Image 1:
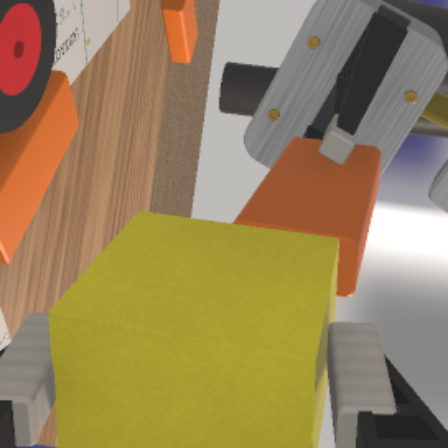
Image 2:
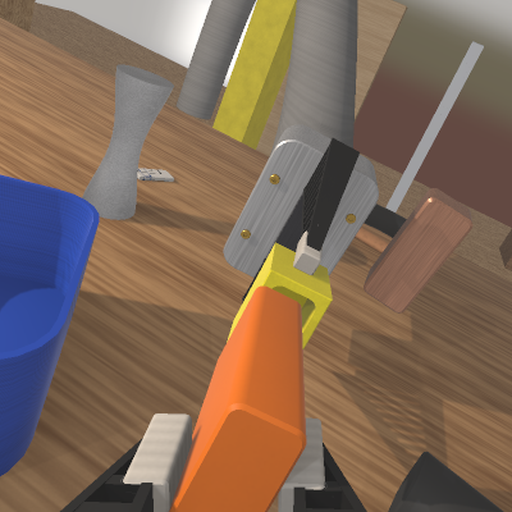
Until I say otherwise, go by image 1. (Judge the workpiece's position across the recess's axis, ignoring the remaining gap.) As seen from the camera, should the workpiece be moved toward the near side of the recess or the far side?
near
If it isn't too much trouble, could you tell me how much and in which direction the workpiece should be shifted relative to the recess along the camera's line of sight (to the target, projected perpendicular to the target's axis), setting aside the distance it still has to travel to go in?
5 mm toward the camera
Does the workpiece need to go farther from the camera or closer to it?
Closer to the camera, by 5 mm.
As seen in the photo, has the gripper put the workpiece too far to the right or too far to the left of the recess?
It has put it too far to the right.
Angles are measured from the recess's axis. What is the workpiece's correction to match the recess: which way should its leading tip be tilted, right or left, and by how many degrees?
Right, 4 degrees
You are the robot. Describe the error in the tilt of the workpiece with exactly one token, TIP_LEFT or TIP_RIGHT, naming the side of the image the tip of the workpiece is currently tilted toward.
TIP_LEFT
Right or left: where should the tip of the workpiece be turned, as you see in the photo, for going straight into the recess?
right
